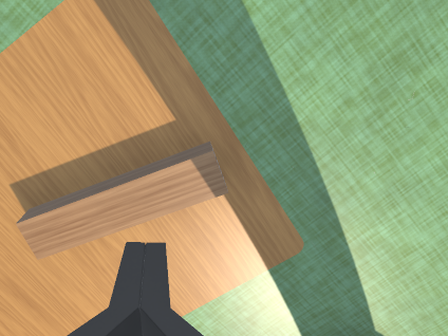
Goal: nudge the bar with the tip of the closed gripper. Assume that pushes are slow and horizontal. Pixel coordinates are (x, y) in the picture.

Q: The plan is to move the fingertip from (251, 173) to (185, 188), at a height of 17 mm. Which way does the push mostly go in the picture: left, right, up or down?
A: left

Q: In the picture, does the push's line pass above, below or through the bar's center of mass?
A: Through it

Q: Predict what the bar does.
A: It slides along with almost no turn.
